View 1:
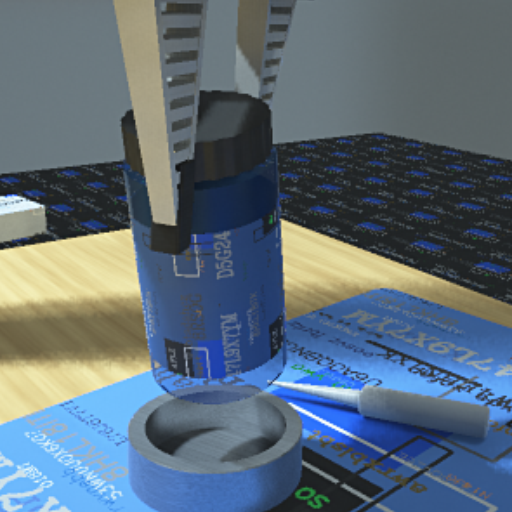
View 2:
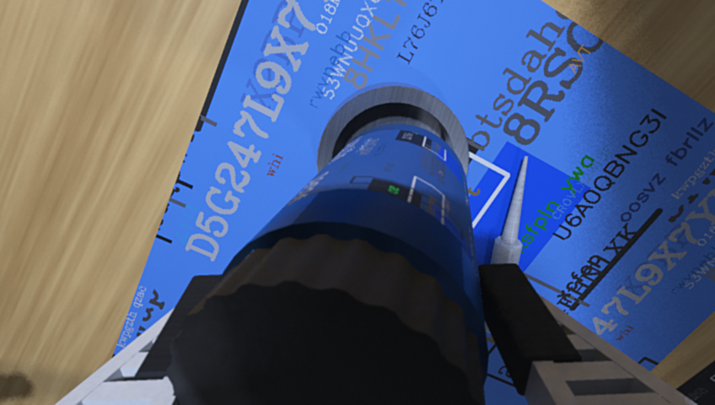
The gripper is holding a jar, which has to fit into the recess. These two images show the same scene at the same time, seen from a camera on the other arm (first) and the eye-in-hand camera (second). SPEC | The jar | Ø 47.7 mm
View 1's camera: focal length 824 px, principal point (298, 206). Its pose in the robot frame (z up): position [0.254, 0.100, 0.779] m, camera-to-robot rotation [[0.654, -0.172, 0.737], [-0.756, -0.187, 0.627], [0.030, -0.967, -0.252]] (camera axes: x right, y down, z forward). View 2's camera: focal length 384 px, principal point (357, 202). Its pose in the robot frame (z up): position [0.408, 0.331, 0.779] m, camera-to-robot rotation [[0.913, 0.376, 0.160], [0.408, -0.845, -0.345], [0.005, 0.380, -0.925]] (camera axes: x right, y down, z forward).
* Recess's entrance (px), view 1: (216, 423)
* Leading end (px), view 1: (220, 363)
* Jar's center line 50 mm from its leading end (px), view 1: (208, 239)
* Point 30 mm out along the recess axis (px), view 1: (216, 347)
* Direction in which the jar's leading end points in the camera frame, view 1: [0.03, 0.89, 0.45]
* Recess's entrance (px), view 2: (392, 165)
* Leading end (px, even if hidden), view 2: (397, 189)
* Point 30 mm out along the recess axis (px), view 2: (400, 191)
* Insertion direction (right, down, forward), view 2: [-0.01, -0.38, 0.92]
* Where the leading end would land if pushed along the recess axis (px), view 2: (391, 169)
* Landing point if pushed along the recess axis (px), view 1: (219, 425)
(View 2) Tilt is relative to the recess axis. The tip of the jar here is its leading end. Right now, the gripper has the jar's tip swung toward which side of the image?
Right
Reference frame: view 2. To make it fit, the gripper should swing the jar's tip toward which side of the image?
Left
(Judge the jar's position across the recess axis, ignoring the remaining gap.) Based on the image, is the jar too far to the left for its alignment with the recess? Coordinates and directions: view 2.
Yes
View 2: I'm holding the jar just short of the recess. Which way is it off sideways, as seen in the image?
Left.
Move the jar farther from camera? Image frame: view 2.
No
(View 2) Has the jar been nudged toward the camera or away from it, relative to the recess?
Away from it
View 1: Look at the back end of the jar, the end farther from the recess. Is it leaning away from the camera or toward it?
Toward it
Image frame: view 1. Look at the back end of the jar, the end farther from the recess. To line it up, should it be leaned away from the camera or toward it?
Away
